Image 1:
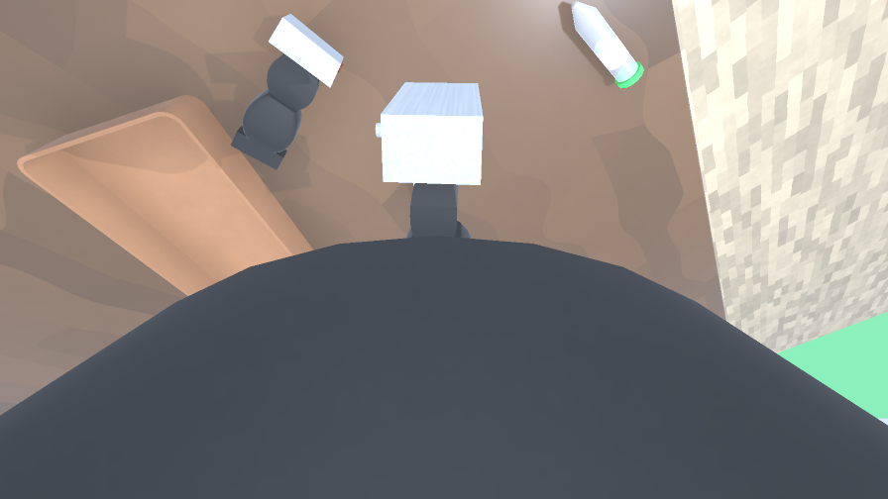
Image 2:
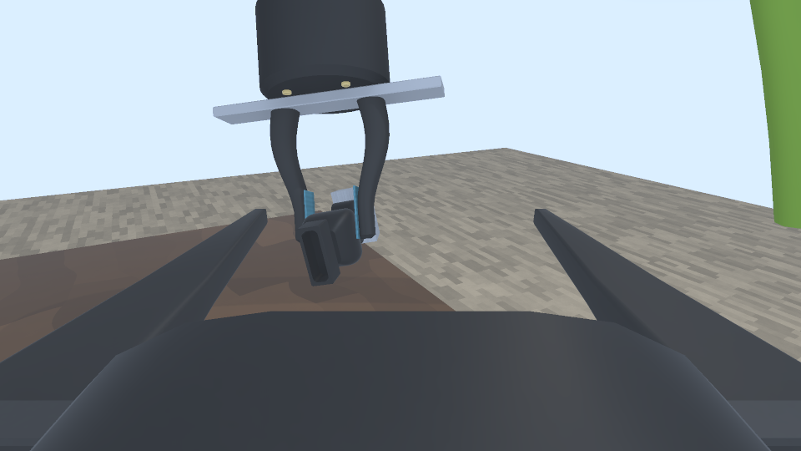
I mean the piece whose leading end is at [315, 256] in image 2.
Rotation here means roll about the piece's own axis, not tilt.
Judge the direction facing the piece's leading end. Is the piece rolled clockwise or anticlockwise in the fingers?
Anticlockwise
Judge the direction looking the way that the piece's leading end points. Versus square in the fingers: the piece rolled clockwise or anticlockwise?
Clockwise
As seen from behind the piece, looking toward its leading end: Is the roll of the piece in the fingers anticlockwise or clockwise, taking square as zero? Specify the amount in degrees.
Clockwise, 4°
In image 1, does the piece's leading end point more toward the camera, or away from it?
Away
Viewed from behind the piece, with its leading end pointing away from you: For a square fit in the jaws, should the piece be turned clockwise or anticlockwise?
Anticlockwise
